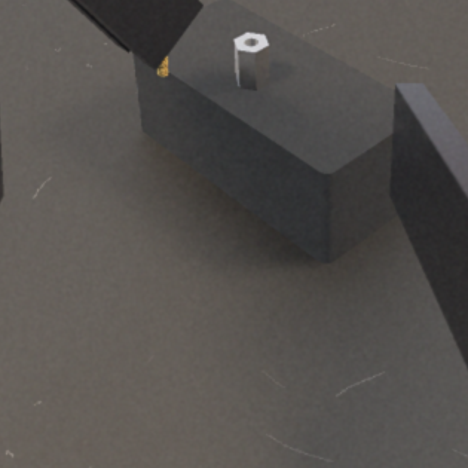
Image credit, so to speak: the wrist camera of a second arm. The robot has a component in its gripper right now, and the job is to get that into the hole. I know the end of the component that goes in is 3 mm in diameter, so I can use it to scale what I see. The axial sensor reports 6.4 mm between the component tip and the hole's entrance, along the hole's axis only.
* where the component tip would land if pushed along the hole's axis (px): (164, 92)
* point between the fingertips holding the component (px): (160, 26)
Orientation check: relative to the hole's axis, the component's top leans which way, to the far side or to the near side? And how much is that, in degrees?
Unclear from this view: probably between 33 degrees to the near side and 8 degrees to the far side. A closer look or another angle would help.
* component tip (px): (162, 73)
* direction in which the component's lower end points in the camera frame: [0.01, 0.76, 0.66]
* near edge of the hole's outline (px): (251, 46)
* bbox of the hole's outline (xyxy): [243, 38, 258, 46]
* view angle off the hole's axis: 56 degrees
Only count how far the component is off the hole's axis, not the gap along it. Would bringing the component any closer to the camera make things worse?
Yes
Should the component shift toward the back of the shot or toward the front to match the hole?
Toward the back
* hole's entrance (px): (251, 42)
